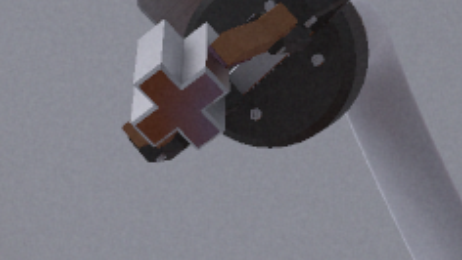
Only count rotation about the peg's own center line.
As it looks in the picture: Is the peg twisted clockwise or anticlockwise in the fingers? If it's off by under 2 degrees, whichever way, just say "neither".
clockwise
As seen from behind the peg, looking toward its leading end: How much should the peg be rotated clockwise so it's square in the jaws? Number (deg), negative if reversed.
6
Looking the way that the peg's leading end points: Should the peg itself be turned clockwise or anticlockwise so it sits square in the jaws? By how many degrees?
6 degrees clockwise
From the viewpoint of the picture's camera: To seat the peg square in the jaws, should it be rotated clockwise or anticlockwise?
anticlockwise
